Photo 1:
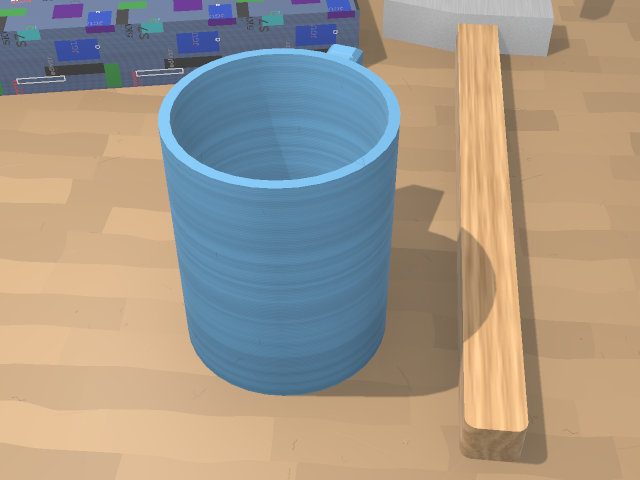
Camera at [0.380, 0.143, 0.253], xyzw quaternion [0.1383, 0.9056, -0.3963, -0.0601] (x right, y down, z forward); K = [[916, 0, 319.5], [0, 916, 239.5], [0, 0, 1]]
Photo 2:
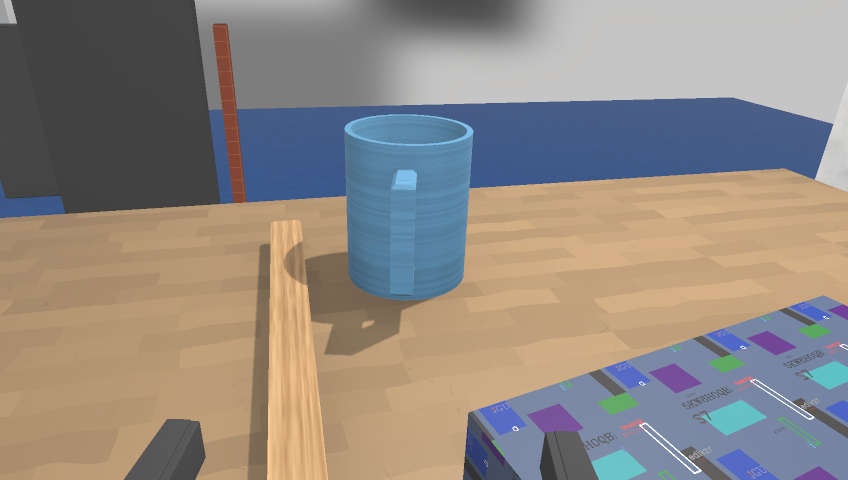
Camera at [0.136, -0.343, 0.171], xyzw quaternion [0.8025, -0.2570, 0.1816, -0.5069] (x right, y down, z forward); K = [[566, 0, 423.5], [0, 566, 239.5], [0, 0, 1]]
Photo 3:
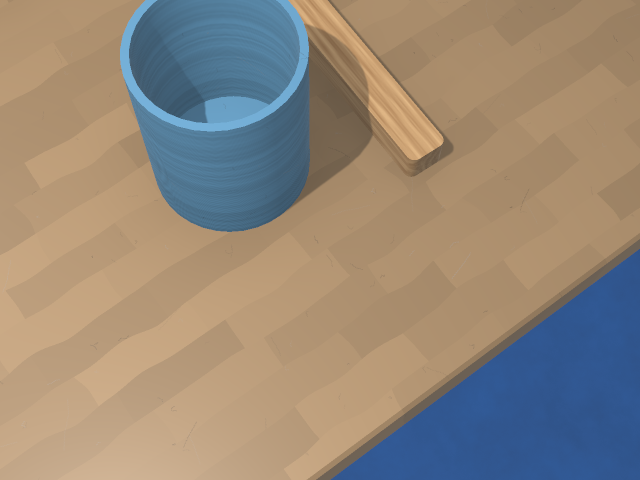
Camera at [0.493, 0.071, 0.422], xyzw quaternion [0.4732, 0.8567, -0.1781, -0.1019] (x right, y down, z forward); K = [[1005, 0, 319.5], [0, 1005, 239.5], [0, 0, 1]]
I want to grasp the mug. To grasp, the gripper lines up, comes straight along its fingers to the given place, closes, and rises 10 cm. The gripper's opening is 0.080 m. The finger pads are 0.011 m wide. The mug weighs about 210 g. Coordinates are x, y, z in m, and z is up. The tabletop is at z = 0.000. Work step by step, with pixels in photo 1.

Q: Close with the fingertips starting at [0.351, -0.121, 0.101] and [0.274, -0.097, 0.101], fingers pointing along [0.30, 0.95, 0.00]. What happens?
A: Open fingertips: [162, 36] and [410, 37]
Their height above the table: 0.101 m
Way in: clear.
Between the pads: nothing. They close 0.003 m to the side of it.
Answer: The fingers miss it, and close on air.
